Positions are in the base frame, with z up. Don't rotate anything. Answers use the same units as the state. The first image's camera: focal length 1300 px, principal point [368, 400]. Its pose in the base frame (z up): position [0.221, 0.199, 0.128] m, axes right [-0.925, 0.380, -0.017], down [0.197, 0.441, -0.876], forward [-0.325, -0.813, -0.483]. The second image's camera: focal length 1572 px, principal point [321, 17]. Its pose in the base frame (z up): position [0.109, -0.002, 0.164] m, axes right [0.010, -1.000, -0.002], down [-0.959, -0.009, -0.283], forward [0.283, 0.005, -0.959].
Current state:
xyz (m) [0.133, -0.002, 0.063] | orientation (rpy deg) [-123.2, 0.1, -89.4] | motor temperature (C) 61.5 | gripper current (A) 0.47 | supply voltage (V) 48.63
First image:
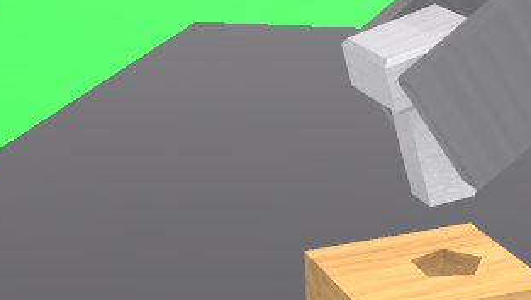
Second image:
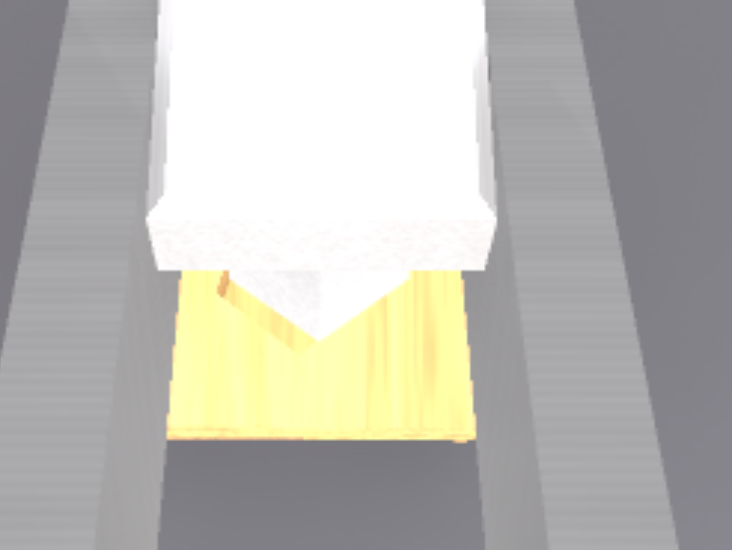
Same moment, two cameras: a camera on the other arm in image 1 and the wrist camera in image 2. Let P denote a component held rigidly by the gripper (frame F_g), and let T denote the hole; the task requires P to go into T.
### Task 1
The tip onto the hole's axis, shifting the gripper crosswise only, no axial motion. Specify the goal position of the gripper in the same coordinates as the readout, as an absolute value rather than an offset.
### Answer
[0.134, 0.000, 0.063]
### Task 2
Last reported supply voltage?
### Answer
48.63 V
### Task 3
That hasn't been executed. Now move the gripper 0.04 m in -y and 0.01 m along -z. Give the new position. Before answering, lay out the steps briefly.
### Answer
Now at [0.133, -0.002, 0.063]
Move by [0.000, -0.040, -0.010]
x: 0.133 + 0.000 = 0.133
y: -0.002 - 0.040 = -0.042
z: 0.063 - 0.010 = 0.053
Answer: [0.133, -0.042, 0.053]
